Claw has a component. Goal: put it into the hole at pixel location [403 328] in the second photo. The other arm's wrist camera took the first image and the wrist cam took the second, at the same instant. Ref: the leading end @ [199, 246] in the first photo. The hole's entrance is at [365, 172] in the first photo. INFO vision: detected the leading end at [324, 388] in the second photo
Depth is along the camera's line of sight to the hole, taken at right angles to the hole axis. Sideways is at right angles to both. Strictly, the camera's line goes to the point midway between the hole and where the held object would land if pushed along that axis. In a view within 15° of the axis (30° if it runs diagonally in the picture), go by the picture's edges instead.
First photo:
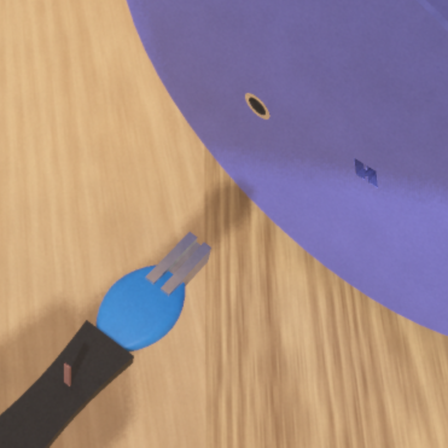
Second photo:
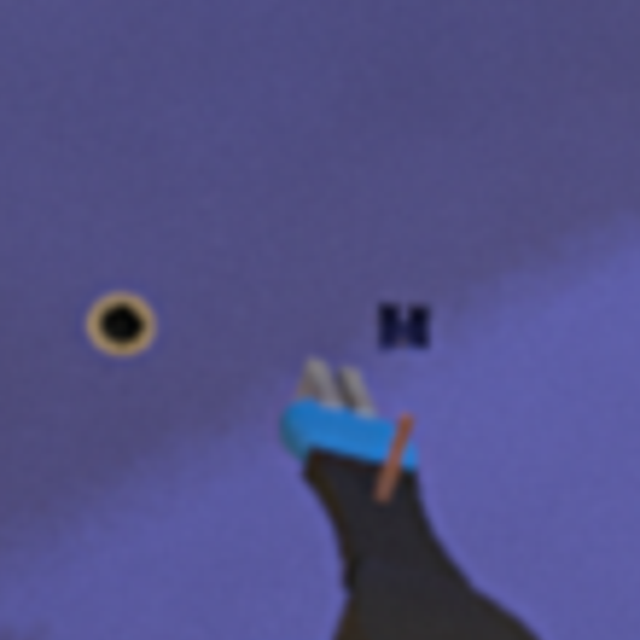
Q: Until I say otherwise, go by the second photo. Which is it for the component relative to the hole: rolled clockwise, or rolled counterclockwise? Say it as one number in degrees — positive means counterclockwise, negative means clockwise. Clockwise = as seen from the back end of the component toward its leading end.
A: -17
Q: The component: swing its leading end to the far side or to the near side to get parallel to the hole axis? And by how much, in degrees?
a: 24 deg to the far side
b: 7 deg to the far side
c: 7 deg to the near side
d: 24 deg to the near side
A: c
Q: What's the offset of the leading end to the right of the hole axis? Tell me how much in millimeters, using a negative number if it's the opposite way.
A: -6.3
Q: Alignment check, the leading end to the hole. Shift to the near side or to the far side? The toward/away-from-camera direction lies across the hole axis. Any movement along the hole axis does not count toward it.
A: Far side
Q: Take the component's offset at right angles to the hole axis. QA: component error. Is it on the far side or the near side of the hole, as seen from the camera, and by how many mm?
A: Near side, 8.3 mm
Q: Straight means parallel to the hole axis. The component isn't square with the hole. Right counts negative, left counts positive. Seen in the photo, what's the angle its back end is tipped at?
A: -8°
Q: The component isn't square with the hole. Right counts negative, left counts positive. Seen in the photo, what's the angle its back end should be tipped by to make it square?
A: 8°
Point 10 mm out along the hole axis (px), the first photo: [324, 216]
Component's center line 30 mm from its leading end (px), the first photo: [31, 424]
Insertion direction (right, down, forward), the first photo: [0.61, -0.61, 0.51]
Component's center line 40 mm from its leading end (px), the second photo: [417, 612]
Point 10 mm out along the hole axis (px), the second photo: [406, 381]
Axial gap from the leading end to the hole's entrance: 27.4 mm
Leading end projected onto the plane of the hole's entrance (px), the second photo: [327, 240]
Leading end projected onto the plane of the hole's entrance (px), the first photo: [328, 121]
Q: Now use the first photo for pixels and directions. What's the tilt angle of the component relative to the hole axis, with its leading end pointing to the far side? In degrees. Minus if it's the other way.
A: 11
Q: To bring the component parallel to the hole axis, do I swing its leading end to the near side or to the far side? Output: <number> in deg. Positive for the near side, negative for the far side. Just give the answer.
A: 11
